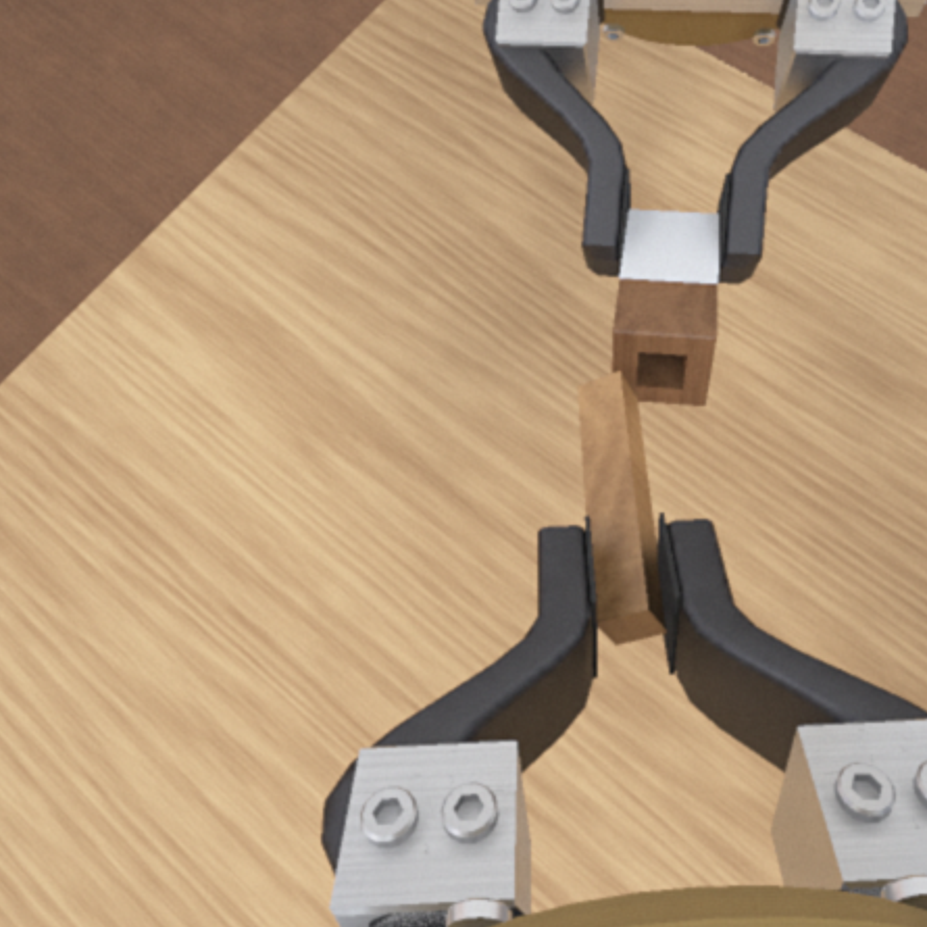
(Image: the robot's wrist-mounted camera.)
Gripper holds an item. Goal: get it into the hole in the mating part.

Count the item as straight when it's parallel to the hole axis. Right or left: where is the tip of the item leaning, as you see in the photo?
left
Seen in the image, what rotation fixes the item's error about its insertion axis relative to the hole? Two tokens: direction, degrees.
clockwise 24
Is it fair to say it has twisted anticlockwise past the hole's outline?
Yes
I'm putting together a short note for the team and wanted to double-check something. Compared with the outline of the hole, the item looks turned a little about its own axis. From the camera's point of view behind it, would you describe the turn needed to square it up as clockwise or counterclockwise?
Clockwise
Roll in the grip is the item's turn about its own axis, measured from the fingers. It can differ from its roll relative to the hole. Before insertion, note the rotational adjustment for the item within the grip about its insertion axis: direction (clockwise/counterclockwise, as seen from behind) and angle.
Clockwise, 24°
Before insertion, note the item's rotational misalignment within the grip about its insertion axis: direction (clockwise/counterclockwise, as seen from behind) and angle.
Counterclockwise, 24°
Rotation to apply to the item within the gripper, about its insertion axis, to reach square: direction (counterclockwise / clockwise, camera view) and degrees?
clockwise, 24°
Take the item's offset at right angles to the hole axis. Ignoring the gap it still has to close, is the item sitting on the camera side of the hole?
No
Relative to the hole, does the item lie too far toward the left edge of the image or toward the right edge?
It lies too far toward the left edge.
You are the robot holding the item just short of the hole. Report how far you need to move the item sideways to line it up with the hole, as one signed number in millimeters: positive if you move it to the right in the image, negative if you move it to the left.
+9.2 mm
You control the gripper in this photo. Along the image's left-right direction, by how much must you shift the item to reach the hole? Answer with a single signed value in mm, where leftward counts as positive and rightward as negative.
-9.2 mm
